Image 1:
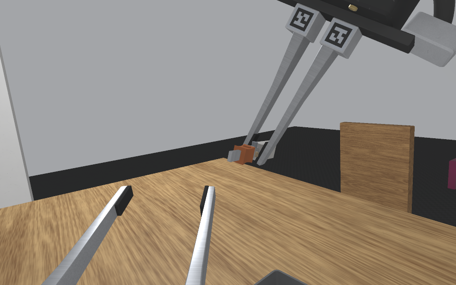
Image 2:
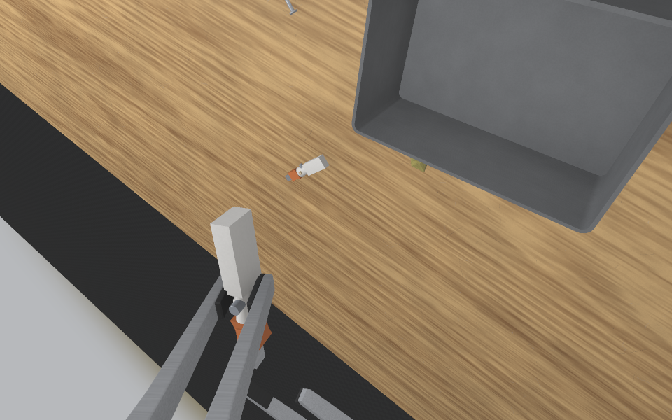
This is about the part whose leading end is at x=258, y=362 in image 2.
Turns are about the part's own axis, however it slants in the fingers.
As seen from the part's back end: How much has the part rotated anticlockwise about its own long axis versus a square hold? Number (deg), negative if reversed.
-18
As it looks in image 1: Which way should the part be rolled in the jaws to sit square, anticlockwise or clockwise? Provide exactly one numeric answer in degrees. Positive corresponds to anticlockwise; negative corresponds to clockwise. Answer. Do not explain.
-18
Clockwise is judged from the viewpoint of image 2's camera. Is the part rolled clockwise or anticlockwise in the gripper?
Clockwise
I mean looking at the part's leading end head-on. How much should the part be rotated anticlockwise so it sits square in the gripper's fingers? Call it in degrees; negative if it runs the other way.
-18
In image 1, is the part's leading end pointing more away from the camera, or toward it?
Toward
